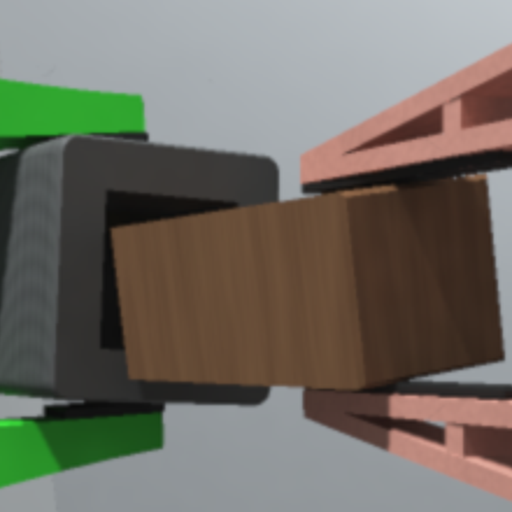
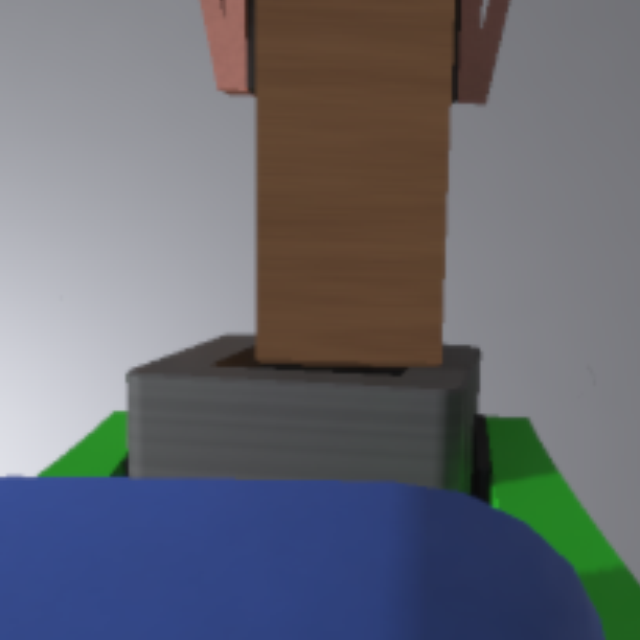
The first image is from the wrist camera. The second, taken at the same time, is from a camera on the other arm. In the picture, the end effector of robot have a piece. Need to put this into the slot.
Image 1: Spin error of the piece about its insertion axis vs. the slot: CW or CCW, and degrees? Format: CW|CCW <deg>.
CCW 10.5
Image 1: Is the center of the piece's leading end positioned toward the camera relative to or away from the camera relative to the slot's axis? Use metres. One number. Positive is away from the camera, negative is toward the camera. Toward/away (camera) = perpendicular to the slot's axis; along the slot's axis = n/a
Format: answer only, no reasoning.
+0.001
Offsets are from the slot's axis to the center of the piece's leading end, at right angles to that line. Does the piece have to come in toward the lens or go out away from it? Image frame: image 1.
in
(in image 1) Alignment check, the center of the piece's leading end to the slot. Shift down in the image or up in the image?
up
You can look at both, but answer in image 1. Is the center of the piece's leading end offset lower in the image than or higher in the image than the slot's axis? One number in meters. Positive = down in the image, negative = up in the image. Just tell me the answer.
+0.003
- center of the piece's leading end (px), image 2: x=349, y=354
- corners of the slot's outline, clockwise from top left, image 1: x=105, y=189, x=239, y=202, x=232, y=355, x=99, y=349
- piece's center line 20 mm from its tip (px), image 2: x=353, y=180
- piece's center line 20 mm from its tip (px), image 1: x=278, y=288
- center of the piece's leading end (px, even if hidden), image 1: x=181, y=294
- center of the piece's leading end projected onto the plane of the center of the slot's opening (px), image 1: x=179, y=294
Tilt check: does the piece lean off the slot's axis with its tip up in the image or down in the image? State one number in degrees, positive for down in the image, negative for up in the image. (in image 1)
+0.1
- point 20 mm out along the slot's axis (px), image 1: x=265, y=266
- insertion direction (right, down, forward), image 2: [-0.04, 0.98, 0.19]
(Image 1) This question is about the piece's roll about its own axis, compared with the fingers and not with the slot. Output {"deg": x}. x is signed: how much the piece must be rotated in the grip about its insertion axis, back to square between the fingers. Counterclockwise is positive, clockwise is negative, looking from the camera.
{"deg": -6.7}
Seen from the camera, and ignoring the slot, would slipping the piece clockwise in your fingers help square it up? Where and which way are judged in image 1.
Yes
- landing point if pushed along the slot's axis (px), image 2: x=349, y=356
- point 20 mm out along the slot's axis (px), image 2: x=327, y=181
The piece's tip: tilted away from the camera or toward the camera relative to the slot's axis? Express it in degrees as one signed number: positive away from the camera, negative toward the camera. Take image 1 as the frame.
-0.6
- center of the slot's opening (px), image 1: x=170, y=274
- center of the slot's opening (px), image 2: x=324, y=357
